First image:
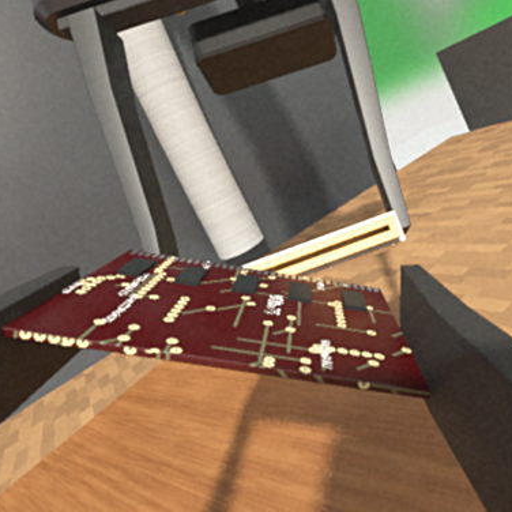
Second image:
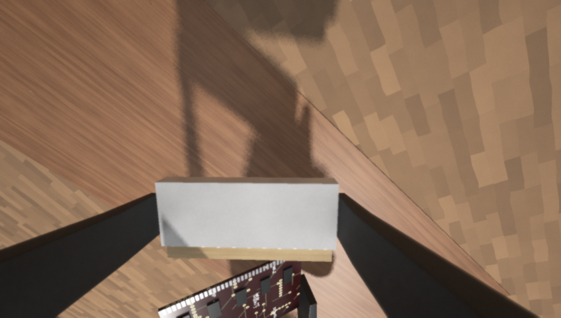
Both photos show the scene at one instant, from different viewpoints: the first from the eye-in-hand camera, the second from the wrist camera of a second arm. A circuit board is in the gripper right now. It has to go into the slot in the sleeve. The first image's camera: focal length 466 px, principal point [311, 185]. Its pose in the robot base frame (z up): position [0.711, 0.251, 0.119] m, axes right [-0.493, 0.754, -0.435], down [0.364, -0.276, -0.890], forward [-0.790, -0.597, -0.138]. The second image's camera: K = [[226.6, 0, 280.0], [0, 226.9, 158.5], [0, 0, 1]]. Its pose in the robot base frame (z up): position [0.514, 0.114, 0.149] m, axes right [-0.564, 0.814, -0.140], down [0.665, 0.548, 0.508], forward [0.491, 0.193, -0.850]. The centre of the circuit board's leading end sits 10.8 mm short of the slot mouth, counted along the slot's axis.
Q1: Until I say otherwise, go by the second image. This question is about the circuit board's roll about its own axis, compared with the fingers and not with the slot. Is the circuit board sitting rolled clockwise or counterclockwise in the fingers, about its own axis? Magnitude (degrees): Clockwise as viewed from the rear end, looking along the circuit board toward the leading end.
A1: clockwise, 9°
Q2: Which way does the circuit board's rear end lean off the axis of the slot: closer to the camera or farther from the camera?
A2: farther
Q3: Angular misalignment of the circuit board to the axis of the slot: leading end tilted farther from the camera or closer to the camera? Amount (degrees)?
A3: closer, 18°
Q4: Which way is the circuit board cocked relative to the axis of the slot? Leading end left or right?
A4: left
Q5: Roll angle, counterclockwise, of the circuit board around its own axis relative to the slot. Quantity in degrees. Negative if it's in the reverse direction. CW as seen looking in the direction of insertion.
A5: -29
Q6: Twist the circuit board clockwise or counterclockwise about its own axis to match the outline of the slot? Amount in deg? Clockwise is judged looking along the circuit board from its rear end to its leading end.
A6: counterclockwise, 29°
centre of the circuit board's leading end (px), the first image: [255, 271]
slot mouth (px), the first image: [279, 267]
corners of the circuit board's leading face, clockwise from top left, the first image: [135, 250], [374, 287], [373, 292], [134, 255]
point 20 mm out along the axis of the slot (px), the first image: [268, 265]
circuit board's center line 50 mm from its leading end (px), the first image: [225, 346]
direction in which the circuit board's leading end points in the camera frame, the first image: [-0.01, -0.09, 1.00]
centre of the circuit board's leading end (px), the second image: [239, 275]
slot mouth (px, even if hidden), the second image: [249, 255]
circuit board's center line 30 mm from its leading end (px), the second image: [243, 309]
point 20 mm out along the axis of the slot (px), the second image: [250, 290]
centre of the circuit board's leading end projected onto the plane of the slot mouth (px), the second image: [238, 255]
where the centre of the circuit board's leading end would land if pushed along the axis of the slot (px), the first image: [262, 272]
